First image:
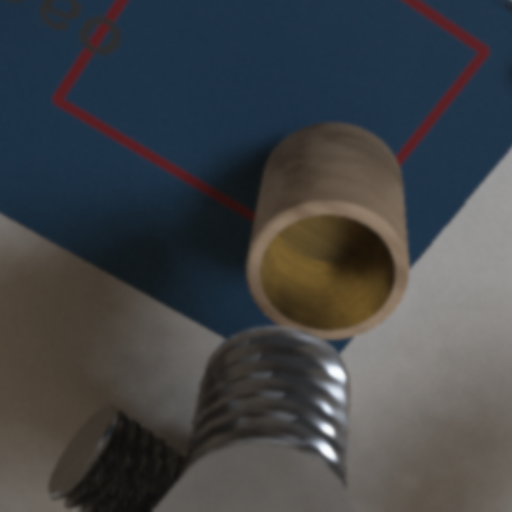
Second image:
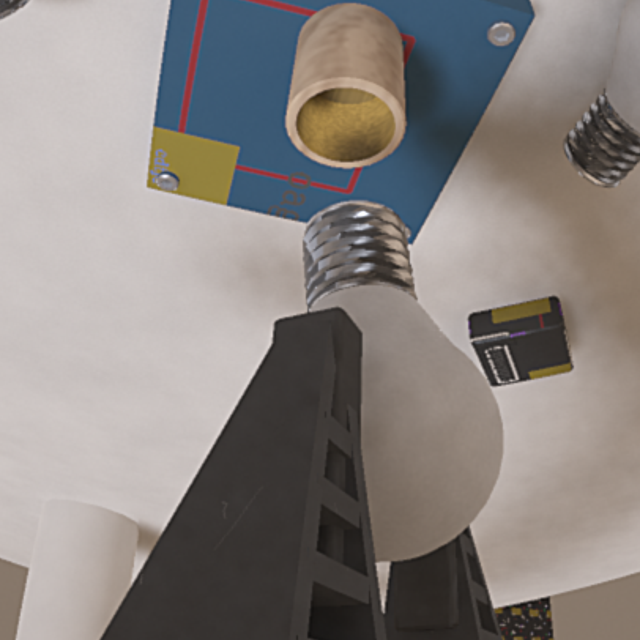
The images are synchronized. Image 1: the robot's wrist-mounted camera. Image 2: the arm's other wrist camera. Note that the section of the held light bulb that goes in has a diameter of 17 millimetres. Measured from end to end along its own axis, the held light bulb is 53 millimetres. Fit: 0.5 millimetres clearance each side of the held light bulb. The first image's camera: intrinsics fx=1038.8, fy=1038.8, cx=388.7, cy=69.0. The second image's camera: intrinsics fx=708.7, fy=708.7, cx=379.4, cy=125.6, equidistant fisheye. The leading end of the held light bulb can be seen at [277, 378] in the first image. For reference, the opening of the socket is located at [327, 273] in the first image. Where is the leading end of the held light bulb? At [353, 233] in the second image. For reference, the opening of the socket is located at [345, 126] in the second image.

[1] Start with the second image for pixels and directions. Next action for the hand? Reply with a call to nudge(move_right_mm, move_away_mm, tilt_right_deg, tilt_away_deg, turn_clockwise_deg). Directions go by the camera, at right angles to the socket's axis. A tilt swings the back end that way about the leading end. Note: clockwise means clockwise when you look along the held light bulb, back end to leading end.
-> nudge(-2.2, -4.7, -6, 1, 0)

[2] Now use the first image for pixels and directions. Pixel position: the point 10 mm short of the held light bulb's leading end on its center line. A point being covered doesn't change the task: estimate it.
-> [268, 448]

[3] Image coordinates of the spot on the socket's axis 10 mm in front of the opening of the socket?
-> [325, 318]

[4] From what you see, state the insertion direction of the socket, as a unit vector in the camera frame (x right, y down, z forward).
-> [-0.03, -0.37, 0.93]

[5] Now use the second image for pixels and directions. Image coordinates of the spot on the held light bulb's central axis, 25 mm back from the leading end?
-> [369, 366]

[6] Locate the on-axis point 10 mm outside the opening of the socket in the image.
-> [343, 165]

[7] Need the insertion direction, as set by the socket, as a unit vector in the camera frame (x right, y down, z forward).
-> [0.00, -0.66, 0.75]

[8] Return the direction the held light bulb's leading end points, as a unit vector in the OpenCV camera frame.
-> [-0.11, -0.64, 0.76]

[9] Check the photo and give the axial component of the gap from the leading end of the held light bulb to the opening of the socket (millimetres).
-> 21

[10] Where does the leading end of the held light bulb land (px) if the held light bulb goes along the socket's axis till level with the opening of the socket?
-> [356, 146]

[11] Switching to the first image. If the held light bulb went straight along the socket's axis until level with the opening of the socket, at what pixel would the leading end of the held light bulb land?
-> [288, 276]

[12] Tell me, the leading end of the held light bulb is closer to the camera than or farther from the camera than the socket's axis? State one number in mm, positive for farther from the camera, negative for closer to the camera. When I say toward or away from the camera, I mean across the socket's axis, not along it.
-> 1

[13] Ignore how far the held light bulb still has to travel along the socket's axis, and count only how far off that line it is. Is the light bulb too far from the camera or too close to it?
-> Too far from the camera, by 1 mm.
